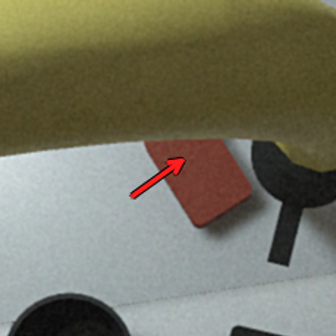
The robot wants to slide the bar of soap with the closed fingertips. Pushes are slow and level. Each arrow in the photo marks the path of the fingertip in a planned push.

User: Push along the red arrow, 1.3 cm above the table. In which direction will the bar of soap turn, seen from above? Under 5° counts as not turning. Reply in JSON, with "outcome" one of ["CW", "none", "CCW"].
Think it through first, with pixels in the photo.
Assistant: The push goes from (133, 195) to (181, 160).
In the photo, it goes mostly right.
The center of mass is at (197, 168).
The push's line passes above the center of mass.
Pushing right, above the center of mass, turns it clockwise.
Answer: {"outcome": "CW"}
